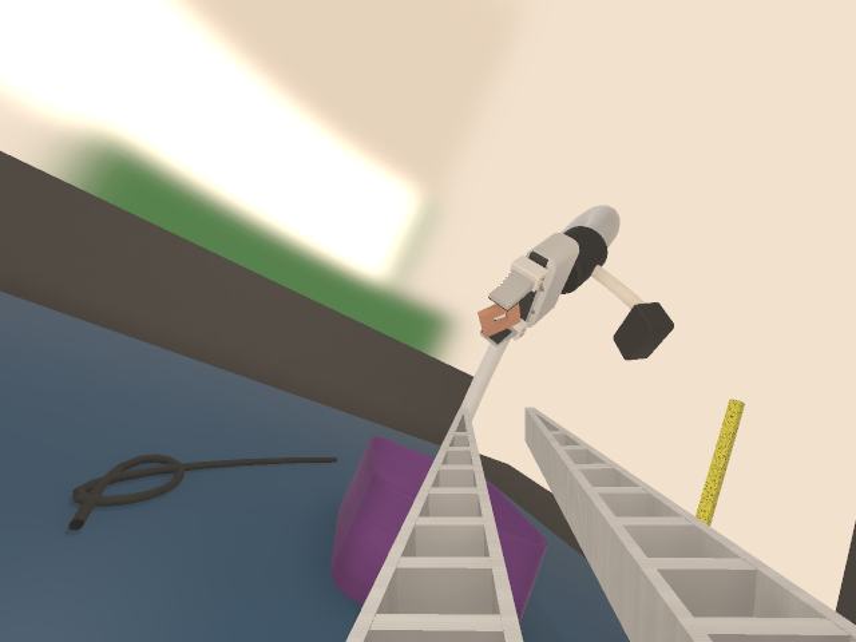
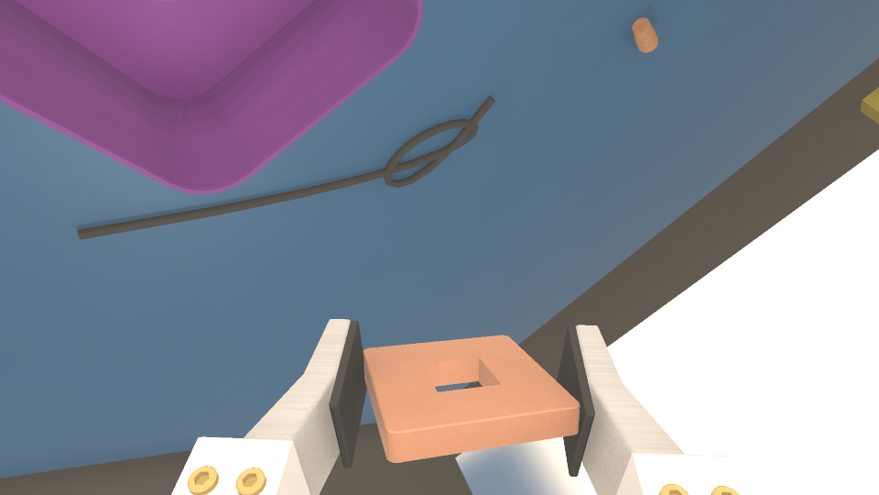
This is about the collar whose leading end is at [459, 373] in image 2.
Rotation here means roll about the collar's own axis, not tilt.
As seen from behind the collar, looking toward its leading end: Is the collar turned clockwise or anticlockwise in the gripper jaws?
Clockwise
